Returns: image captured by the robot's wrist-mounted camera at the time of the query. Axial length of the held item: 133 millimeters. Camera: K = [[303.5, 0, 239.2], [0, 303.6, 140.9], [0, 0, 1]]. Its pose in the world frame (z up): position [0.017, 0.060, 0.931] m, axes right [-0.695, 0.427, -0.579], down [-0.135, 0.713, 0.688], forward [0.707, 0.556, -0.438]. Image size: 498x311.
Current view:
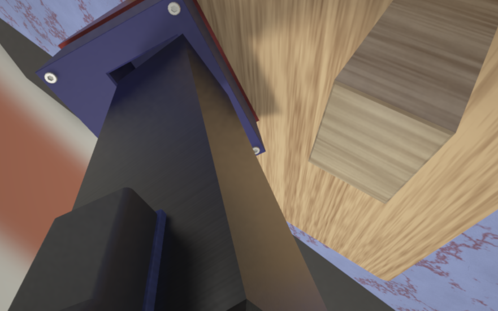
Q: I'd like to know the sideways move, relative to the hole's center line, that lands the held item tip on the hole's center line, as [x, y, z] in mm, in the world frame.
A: [5.7, 1.2, 6.2]

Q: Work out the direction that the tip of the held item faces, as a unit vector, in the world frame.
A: [0.80, 0.01, -0.60]

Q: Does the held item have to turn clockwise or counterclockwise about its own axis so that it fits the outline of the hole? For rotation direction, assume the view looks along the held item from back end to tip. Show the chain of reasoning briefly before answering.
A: Across its tip, its midline runs from (148, 107) to (204, 66)
Matched to the hole, that would run from (145, 104) to (206, 70)
So it's rolled about 7° counterclockwise
Final answer: clockwise

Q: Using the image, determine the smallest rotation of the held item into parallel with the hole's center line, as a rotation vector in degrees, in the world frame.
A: [0, 6, -1]

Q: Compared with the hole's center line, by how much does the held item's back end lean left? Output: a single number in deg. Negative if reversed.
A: -4

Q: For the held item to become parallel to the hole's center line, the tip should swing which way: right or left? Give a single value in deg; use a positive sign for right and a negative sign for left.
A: 4

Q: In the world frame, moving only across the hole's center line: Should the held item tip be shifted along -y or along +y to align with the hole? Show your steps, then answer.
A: Move right ≈ -5.6 mm, along [-0.51, 0.65, -0.56]
Move to the far side ≈ 6.4 mm, along [0.44, 0.76, 0.48]
y: -5.6 × 0.65 + 6.4 × 0.76 = 1.2 mm
Final answer: +y

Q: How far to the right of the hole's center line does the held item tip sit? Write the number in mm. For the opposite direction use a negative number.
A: 5.6

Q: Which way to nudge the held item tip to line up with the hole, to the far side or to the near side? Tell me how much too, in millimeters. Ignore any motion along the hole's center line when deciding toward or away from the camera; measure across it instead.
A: far side, 6.4 mm

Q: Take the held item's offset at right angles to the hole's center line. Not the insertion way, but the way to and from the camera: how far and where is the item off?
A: 6.4 mm too close to the camera

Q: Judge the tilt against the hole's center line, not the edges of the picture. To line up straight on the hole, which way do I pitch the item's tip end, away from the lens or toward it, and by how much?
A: Toward the lens, 4°

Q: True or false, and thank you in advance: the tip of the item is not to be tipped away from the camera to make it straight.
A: True

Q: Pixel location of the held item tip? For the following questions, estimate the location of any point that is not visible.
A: (176, 87)

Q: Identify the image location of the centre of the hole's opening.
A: (164, 88)

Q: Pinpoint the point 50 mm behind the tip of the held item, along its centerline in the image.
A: (180, 136)

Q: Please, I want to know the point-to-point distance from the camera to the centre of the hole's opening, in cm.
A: 17.2 cm

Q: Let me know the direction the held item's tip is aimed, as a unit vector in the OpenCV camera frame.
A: [-0.21, -0.51, 0.84]

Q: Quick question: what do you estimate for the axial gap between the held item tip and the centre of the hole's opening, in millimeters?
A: 10.0 mm

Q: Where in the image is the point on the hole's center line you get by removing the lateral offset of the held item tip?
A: (163, 96)

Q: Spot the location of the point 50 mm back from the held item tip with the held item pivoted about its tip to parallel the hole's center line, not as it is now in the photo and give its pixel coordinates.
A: (169, 143)
